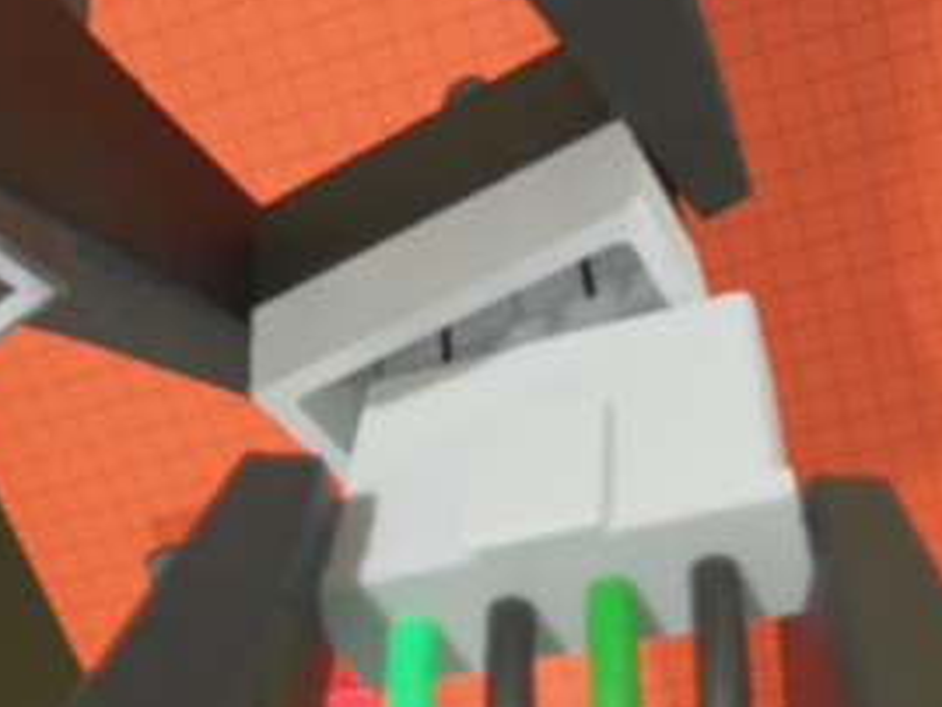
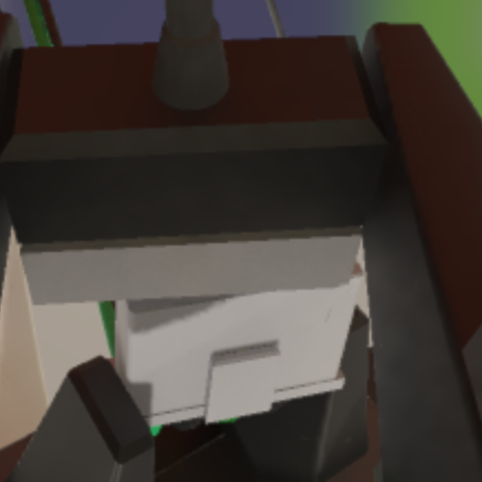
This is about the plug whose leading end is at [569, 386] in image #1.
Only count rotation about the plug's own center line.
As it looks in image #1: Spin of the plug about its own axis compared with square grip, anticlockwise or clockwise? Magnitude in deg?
anticlockwise, 19 degrees

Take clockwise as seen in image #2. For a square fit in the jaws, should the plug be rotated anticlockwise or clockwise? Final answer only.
anticlockwise

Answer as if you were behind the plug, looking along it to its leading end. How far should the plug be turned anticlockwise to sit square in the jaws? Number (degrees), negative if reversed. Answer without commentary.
-19

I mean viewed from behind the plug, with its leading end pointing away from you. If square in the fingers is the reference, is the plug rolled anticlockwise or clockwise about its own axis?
anticlockwise

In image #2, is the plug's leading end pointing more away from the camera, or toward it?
toward
